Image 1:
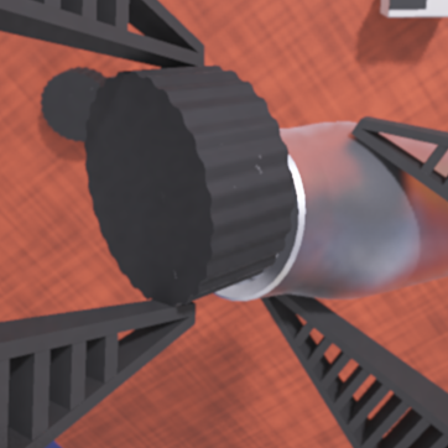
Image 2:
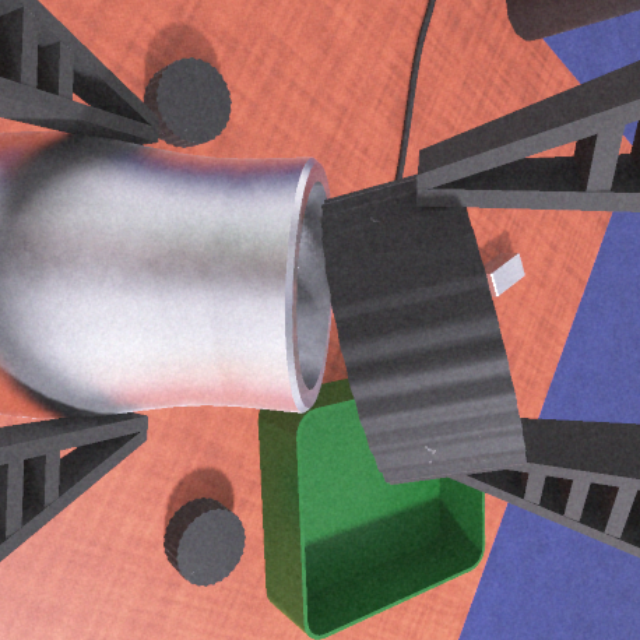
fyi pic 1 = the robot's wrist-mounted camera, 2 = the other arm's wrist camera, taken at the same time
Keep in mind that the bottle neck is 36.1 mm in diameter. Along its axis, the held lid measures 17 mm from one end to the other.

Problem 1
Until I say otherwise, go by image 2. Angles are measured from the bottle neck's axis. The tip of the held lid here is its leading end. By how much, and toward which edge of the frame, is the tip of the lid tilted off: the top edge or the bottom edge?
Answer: 15° toward the bottom edge

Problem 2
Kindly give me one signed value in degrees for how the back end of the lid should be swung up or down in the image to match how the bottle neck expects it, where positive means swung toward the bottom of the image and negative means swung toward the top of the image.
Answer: +15°

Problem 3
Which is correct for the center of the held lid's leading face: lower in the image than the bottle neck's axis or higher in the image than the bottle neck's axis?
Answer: lower

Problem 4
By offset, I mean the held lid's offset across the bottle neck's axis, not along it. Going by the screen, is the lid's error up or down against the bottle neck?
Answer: The error is down on the screen.

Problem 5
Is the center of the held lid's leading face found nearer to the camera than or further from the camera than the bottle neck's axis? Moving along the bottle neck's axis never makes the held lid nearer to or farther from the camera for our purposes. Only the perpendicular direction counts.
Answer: further

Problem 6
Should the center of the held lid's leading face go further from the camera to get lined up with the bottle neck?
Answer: no

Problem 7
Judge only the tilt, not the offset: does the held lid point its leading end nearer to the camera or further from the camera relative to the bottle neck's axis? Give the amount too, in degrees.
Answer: further, 2°
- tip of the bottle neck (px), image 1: (230, 211)
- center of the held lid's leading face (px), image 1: (217, 175)
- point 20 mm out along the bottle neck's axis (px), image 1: (151, 212)
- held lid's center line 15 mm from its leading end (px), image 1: (149, 190)
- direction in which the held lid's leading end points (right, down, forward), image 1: [0.73, -0.21, 0.65]
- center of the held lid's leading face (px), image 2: (361, 337)
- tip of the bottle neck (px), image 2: (316, 285)
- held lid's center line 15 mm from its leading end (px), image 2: (469, 315)
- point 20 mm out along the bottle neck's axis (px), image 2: (465, 291)
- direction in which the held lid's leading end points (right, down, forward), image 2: [-0.93, 0.23, 0.30]
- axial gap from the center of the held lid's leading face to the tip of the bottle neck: 6.3 mm
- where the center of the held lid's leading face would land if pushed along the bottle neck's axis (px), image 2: (317, 335)
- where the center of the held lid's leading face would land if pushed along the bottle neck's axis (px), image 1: (240, 176)
